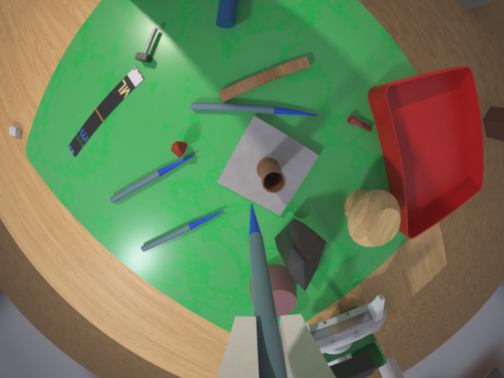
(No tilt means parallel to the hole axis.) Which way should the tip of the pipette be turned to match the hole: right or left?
Right
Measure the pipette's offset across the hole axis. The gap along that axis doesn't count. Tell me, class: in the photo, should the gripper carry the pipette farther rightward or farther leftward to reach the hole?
It should carry it farther rightward.
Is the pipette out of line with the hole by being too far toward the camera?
No
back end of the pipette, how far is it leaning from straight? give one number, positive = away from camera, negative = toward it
+2°
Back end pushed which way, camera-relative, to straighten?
Toward the camera.
